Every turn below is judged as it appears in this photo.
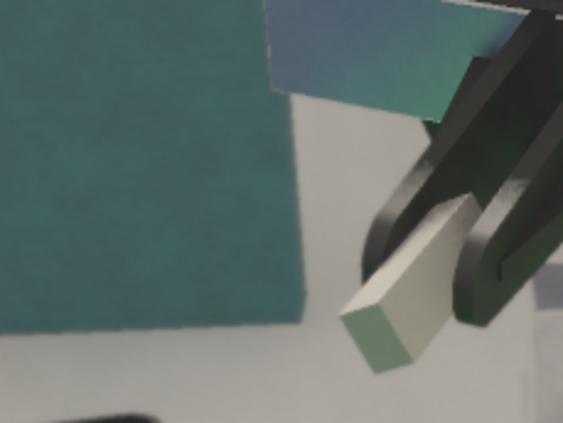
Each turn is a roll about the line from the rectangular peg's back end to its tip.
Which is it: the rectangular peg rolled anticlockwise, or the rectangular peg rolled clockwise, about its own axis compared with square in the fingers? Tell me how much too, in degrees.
Anticlockwise, 32°

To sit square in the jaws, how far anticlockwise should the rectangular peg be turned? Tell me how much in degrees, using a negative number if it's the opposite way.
-32
